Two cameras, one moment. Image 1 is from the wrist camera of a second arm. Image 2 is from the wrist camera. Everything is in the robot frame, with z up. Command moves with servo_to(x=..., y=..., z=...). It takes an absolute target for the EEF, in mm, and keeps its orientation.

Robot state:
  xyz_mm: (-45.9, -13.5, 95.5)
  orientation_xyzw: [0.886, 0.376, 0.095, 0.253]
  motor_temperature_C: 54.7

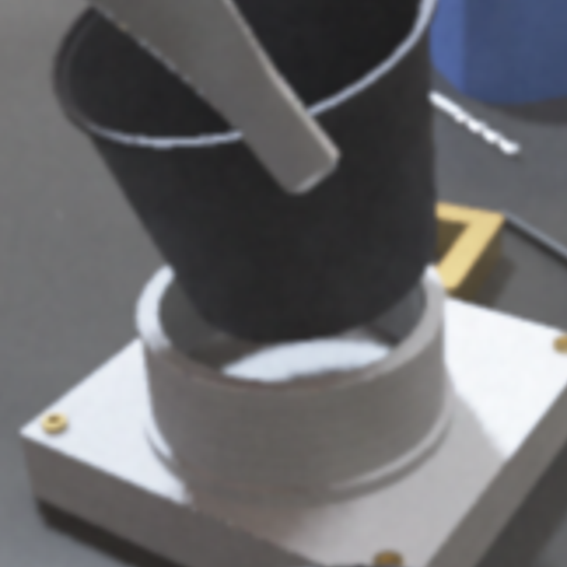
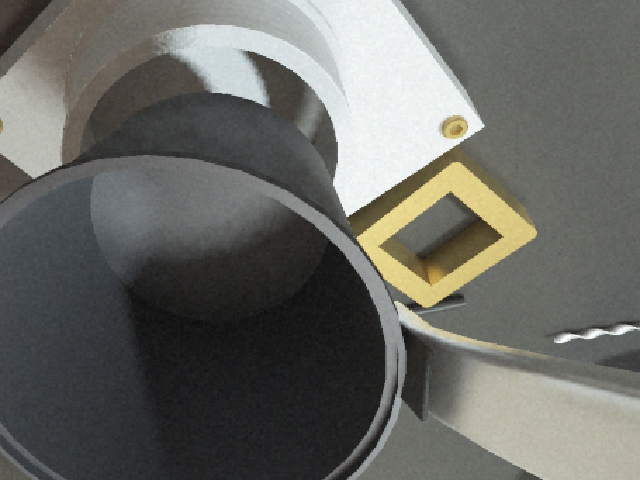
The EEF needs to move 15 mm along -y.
servo_to(x=-45.9, y=-28.5, z=95.5)
